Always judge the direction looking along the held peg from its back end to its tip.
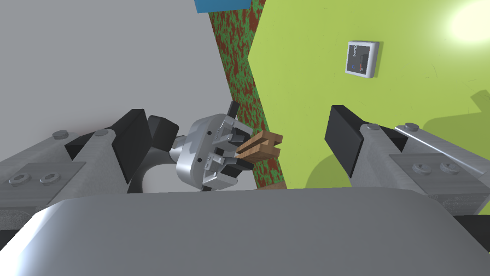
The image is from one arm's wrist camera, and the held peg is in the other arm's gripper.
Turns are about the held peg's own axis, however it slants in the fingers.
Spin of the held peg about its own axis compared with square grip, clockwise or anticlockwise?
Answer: clockwise
